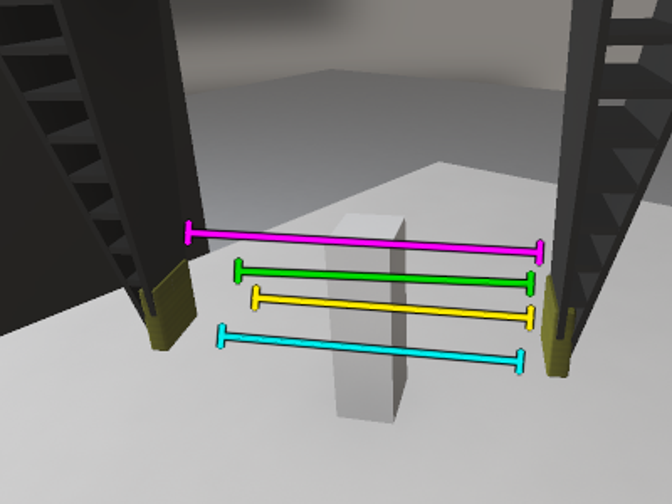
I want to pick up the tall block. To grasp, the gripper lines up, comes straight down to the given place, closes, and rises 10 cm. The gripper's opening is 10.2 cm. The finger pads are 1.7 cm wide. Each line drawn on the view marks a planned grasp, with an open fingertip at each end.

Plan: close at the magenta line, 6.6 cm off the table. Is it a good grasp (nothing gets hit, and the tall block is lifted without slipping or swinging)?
No.
